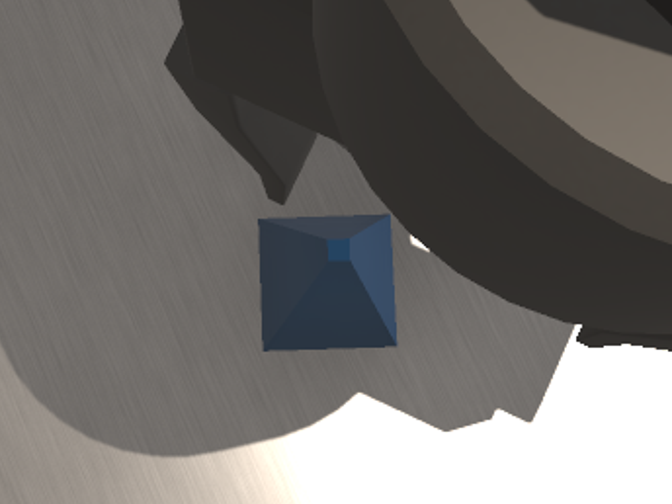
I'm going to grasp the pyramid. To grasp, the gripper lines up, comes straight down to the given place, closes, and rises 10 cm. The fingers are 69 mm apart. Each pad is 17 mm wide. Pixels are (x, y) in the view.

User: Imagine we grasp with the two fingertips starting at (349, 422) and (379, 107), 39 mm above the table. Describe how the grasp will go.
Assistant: It's held firmly, and lifts cleanly.
